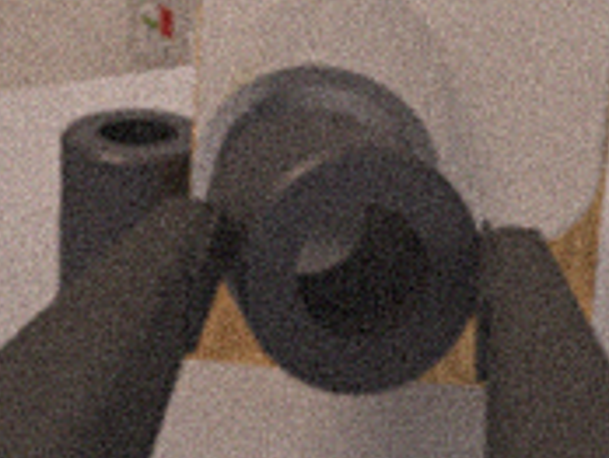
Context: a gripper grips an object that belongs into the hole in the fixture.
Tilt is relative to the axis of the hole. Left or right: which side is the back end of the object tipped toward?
Right
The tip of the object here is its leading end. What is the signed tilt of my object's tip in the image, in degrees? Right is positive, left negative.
-12.7°
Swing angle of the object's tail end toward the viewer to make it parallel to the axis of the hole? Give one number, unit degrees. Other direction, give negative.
-15.1
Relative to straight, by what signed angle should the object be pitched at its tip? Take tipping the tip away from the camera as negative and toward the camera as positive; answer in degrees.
+15.1°
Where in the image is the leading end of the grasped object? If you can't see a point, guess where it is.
(309,215)
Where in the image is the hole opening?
(316,185)
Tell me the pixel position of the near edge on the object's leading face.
(331,110)
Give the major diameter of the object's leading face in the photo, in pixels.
215
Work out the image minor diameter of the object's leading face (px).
206
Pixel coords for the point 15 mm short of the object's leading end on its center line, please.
(339,247)
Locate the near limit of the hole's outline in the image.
(343,89)
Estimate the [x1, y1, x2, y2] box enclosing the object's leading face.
[203, 109, 412, 320]
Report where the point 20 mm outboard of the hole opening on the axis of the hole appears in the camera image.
(294,268)
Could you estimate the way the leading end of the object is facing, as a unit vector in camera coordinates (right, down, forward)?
[-0.19, -0.02, 0.98]
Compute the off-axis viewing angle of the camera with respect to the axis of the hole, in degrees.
21.8
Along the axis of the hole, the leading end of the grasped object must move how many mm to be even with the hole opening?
8 mm
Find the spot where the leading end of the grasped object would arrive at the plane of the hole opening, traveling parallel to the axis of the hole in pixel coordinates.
(316,186)
